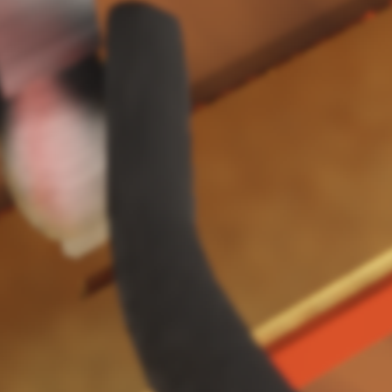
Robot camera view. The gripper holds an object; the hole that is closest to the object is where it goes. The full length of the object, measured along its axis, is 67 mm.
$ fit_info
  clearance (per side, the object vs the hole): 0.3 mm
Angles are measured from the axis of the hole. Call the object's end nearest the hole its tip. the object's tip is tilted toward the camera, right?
yes
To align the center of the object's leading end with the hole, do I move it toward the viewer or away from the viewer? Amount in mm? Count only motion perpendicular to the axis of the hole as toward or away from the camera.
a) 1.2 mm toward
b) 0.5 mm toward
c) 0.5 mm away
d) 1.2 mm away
d
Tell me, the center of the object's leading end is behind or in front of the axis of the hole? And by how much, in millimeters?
1.2 mm in front
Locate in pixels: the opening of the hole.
(102, 278)
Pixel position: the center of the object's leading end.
(88, 246)
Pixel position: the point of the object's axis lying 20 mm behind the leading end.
(52, 101)
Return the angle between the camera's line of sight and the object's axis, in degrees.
33
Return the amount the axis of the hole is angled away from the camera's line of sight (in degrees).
28
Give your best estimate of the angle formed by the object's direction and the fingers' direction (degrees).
94
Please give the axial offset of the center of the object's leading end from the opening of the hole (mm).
8.3
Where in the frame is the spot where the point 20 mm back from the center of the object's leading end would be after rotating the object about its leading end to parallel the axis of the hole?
(55, 117)
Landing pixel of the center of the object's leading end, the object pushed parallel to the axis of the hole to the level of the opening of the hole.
(99, 292)
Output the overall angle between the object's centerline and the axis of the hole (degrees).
4
